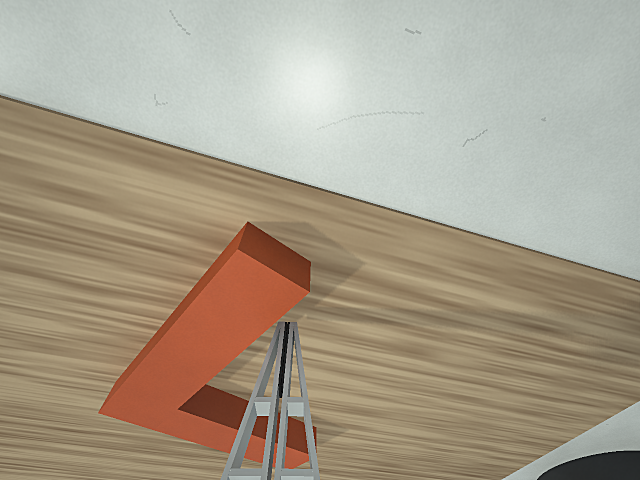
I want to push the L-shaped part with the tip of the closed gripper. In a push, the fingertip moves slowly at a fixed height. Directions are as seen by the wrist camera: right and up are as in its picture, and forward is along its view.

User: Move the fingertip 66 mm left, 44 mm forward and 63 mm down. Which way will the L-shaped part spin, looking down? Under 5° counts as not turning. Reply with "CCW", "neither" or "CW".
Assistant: neither

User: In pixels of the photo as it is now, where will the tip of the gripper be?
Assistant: (171, 422)

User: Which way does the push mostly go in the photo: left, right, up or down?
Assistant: left
